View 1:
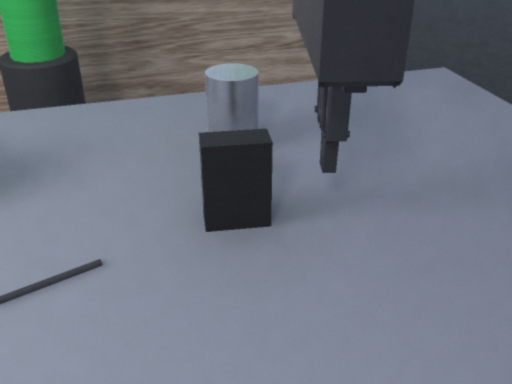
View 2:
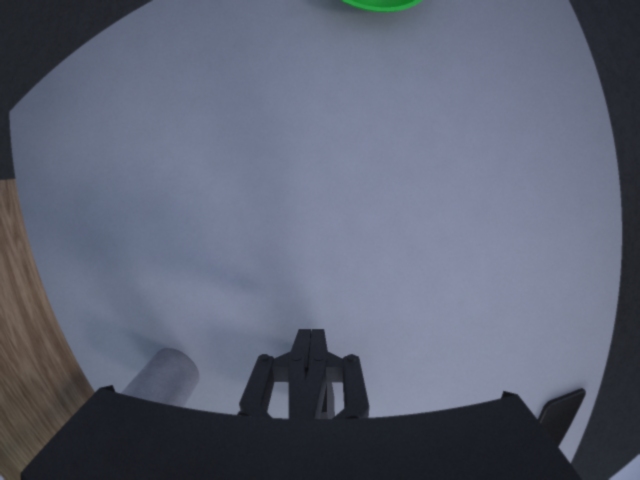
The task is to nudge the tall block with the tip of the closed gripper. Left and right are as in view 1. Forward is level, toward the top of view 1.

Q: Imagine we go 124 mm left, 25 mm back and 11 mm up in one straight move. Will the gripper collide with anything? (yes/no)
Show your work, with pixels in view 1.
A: Path of the gripper's tip: (327, 167) to (135, 170)
Height above the table: 42 mm to 53 mm
After 34 mm, a finger hits the tall block at (271, 170).
Answer: yes
